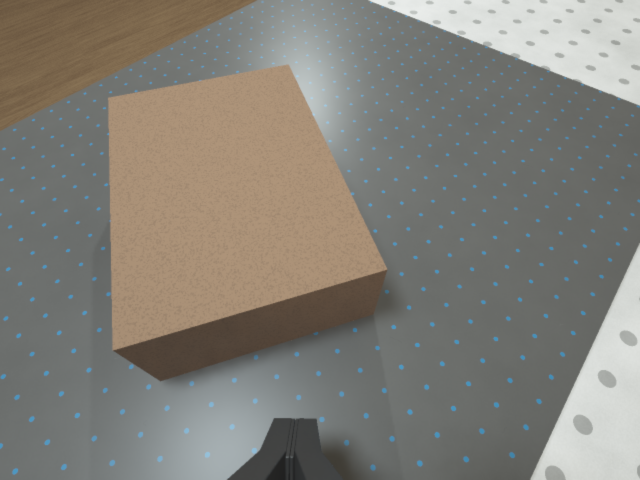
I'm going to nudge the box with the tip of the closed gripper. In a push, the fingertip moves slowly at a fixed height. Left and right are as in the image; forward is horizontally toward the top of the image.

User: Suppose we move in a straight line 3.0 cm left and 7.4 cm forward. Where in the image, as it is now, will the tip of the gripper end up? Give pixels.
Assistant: (239, 270)

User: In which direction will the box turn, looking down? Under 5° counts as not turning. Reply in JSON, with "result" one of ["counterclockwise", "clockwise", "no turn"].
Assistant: {"result": "no turn"}
